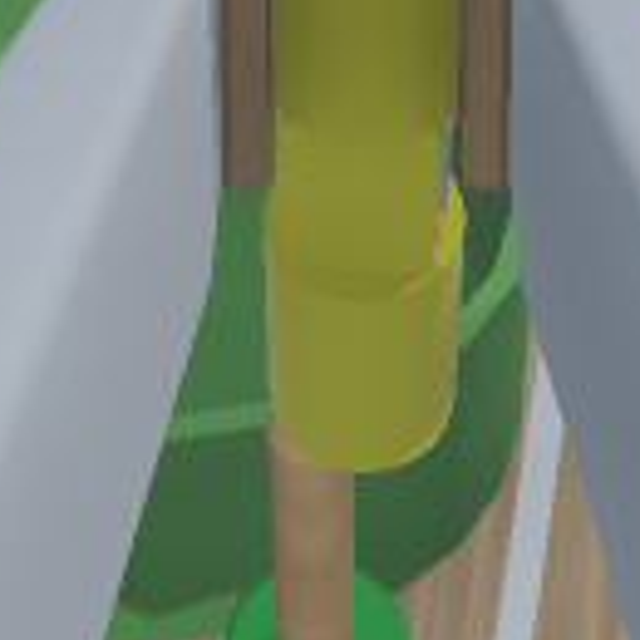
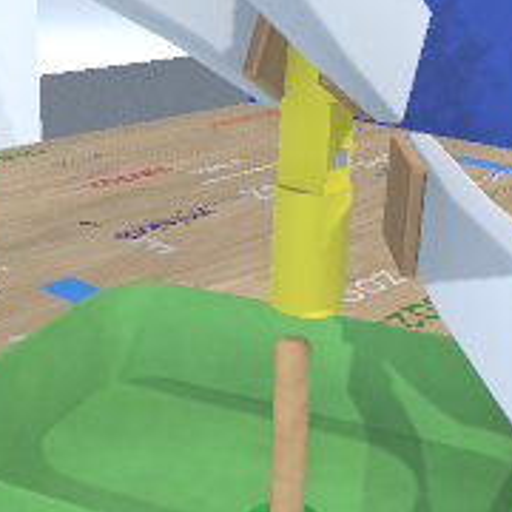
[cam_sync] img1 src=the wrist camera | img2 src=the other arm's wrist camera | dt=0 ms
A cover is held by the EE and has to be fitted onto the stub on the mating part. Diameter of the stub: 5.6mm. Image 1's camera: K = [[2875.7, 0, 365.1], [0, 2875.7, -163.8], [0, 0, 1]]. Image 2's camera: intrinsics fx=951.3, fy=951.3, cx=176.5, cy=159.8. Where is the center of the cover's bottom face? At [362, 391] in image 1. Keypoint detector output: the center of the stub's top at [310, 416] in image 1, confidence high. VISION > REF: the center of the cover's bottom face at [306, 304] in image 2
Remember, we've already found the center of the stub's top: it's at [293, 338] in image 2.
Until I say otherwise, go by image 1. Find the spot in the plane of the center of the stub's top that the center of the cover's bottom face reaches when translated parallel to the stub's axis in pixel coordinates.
[362, 450]
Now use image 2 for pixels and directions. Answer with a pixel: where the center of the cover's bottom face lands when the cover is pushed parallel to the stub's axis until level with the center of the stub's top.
[304, 349]
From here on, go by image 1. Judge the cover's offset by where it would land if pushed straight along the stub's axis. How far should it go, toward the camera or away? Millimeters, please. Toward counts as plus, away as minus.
-2.5 mm
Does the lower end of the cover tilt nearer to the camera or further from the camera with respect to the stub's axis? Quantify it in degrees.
nearer, 1°
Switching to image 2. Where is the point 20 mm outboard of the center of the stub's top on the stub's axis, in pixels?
[298, 216]
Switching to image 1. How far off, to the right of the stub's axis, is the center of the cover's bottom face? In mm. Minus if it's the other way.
3.3
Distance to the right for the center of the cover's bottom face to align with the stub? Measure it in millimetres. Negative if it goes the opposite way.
-3.3
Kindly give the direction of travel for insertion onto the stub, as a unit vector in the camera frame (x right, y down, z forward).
[0.00, 0.65, 0.76]
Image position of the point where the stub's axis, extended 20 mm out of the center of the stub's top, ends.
[305, 245]
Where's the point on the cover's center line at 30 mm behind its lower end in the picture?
[364, 96]
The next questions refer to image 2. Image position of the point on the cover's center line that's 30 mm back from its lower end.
[317, 109]
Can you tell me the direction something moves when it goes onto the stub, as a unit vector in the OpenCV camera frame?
[0.00, 0.97, 0.25]
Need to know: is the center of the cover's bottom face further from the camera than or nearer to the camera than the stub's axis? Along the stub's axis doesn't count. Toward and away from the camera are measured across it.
nearer
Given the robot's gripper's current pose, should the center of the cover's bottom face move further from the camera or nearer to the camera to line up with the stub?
further
